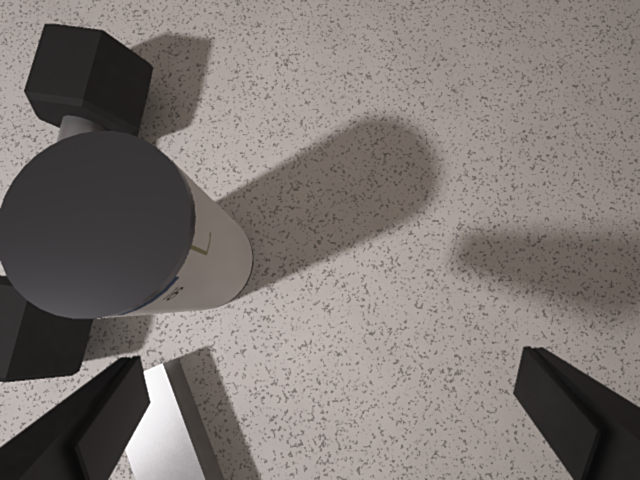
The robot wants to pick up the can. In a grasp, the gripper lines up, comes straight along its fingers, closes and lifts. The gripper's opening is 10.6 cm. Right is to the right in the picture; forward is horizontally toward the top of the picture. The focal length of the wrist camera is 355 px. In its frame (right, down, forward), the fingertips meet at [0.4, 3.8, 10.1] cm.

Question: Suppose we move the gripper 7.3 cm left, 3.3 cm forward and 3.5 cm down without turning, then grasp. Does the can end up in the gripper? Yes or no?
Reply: Yes

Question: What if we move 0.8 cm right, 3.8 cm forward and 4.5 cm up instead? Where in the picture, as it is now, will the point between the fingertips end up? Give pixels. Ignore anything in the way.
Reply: [387, 200]
